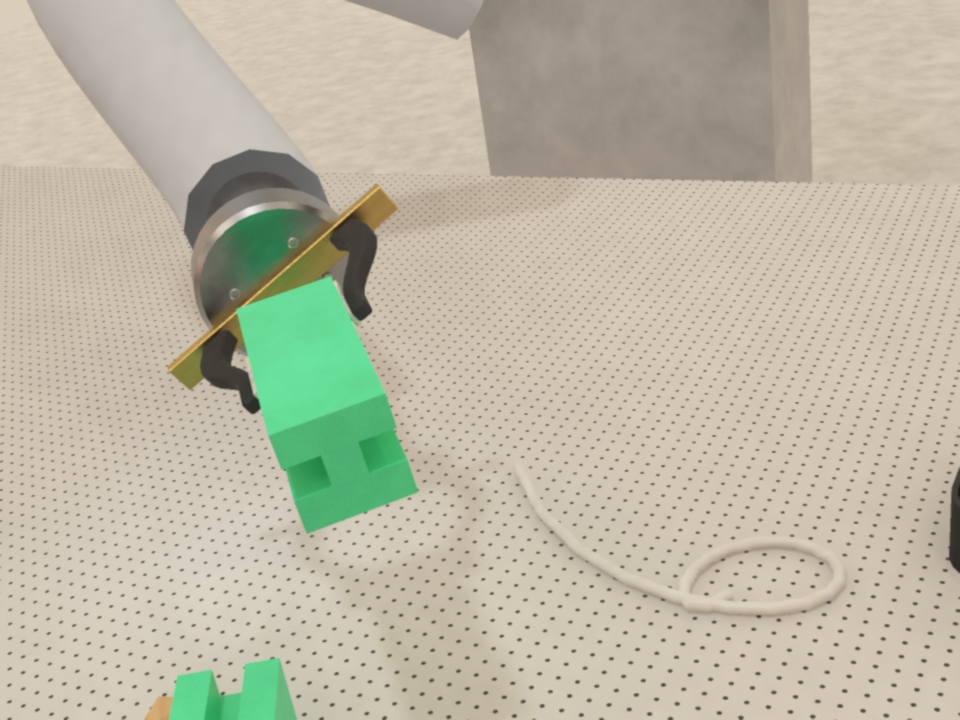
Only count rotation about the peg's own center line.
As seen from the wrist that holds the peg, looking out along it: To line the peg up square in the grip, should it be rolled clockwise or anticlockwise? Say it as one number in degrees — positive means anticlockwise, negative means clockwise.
-24
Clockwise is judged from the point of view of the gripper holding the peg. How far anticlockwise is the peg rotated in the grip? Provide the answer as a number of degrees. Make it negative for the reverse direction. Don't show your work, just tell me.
24
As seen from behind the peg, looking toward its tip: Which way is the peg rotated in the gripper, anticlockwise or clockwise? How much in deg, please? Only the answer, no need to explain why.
anticlockwise, 24°
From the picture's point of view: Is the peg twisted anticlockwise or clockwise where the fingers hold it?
clockwise
